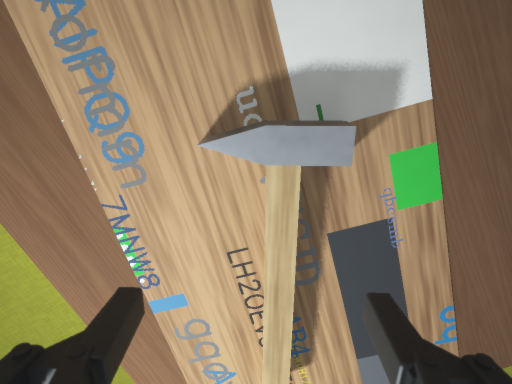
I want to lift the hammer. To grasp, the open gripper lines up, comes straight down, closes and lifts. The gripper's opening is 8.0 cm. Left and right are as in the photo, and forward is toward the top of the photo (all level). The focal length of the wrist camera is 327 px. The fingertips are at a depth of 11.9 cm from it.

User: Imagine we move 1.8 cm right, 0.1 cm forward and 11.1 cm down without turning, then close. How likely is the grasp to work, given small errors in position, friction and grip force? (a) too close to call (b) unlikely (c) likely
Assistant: c
